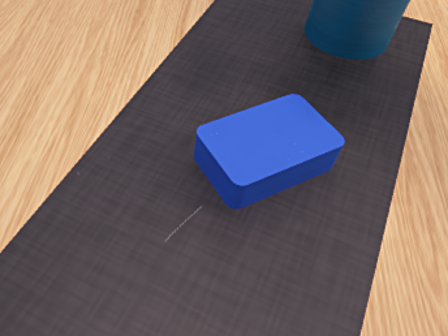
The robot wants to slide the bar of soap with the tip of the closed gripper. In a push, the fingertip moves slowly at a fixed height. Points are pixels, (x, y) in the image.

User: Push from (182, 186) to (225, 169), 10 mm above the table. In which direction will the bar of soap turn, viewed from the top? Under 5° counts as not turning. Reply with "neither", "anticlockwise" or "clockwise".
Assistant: neither
